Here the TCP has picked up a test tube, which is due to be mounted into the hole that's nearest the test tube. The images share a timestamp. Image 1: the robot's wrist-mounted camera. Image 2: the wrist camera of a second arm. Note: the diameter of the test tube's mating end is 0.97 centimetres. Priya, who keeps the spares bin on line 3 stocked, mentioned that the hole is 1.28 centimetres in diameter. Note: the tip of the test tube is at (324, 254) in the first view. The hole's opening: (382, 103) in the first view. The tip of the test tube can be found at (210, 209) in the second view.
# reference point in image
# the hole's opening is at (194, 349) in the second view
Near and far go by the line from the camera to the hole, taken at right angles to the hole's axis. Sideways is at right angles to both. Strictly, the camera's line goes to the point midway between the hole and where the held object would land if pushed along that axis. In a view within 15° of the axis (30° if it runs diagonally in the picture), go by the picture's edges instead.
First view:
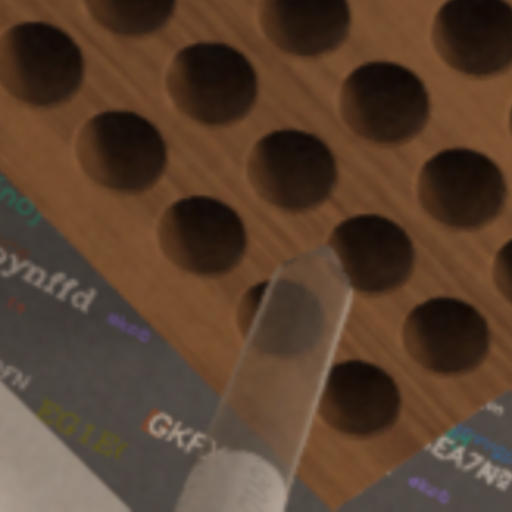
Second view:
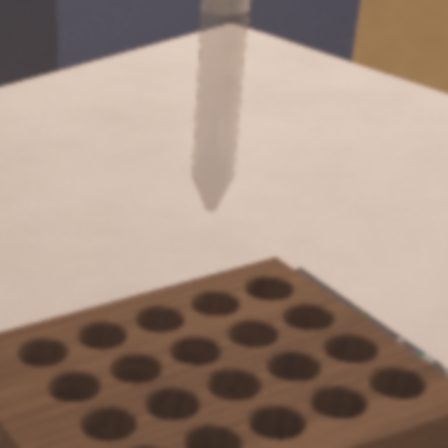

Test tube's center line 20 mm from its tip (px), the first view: (290, 346)
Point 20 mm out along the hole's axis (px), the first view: (358, 170)
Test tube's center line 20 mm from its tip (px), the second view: (216, 126)
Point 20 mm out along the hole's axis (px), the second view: (199, 279)
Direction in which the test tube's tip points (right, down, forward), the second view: [0.04, 0.82, 0.57]
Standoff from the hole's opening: 39 mm
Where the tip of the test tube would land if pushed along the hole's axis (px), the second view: (199, 352)
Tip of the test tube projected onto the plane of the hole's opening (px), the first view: (376, 112)
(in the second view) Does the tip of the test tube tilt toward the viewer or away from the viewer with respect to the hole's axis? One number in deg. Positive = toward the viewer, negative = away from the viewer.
-0.1
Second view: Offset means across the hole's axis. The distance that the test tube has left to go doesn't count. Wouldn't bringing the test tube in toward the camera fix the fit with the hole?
No
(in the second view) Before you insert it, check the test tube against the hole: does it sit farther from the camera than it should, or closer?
Closer
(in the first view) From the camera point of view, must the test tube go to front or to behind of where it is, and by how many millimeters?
To front, 2 mm
